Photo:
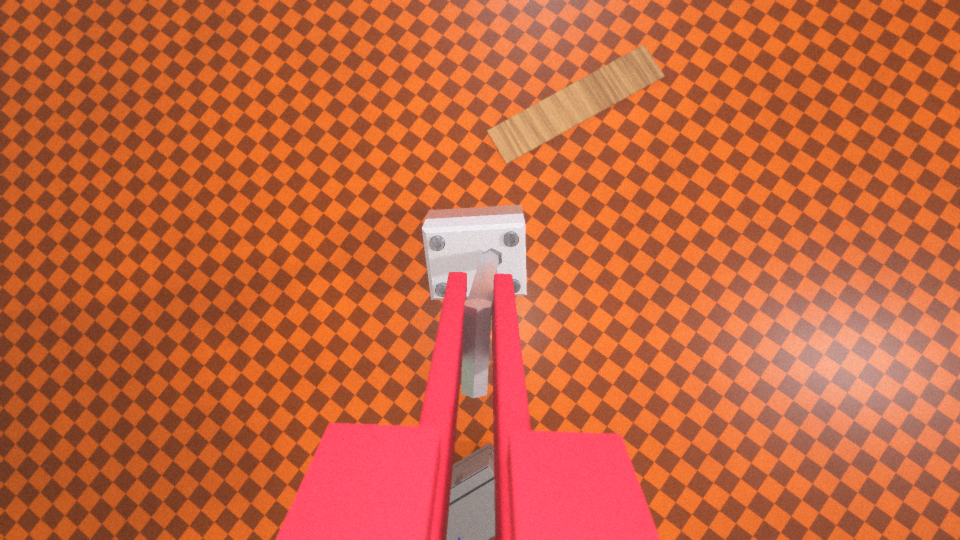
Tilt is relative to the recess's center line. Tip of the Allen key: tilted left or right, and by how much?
Right by 3°
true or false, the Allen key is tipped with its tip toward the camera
false
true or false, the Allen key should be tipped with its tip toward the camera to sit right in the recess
true
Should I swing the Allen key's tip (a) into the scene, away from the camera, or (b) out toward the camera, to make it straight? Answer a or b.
b
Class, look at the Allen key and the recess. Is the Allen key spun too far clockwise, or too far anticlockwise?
clockwise
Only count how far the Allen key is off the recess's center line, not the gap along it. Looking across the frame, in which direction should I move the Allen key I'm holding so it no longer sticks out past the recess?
To the right.
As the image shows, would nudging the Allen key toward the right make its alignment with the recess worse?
No
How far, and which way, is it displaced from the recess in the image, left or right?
0.9 mm left
